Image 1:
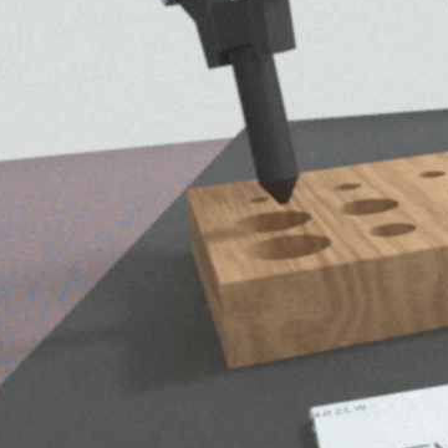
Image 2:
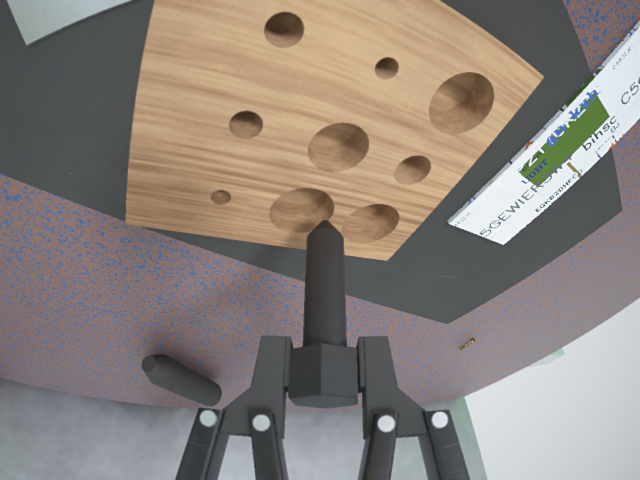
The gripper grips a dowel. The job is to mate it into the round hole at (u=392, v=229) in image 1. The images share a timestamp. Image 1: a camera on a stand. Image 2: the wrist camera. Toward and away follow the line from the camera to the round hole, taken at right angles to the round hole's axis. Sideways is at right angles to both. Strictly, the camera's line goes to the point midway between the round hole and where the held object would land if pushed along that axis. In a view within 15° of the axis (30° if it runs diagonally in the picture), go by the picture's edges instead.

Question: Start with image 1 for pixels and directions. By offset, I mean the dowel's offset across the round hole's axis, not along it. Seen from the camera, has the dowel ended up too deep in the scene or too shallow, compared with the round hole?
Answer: Too deep

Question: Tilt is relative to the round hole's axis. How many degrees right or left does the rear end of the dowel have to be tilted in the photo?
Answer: 7° right.

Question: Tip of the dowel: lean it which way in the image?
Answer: Left

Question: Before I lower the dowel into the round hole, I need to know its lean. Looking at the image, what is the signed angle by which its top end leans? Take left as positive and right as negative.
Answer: 7°

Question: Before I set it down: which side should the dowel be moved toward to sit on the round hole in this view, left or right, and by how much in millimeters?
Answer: Right, 33.2 millimeters

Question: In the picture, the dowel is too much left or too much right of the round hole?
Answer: Too much left

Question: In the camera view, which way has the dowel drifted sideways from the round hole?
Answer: To the left

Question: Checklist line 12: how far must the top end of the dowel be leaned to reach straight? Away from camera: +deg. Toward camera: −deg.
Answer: -8°

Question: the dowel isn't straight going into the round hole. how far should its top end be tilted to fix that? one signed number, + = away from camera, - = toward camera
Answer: -8°
